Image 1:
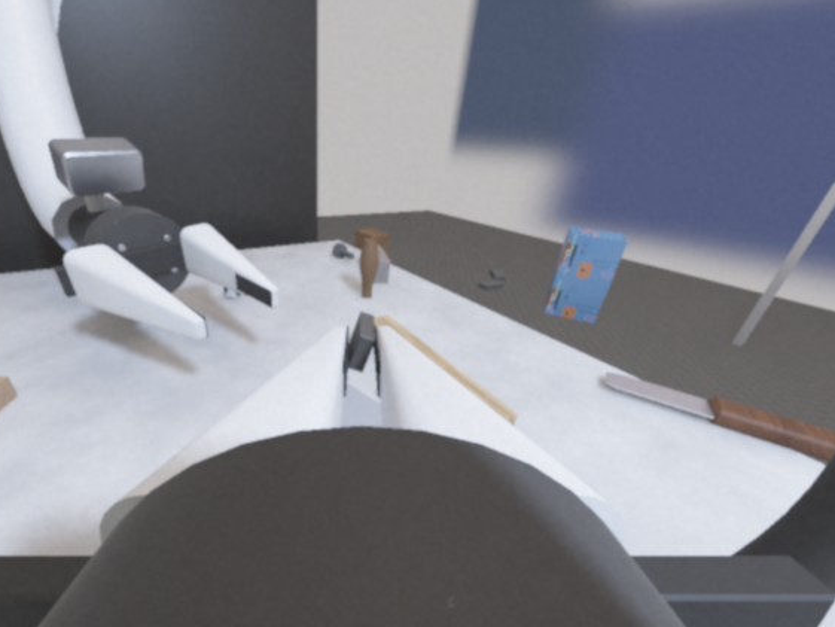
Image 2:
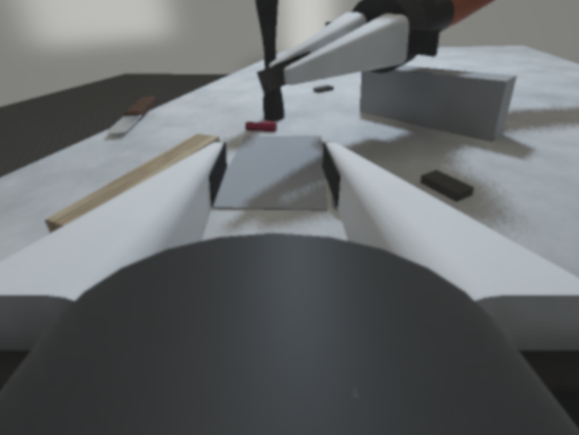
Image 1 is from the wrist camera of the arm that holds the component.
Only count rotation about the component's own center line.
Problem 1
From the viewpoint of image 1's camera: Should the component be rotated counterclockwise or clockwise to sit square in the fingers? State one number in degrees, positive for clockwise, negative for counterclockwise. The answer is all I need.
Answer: -20

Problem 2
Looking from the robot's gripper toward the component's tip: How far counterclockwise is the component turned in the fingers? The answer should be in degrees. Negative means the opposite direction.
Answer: -20

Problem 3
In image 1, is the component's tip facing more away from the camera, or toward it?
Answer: away

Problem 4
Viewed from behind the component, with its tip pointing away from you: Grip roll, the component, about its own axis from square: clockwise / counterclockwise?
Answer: clockwise

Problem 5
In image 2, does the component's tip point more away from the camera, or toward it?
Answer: toward
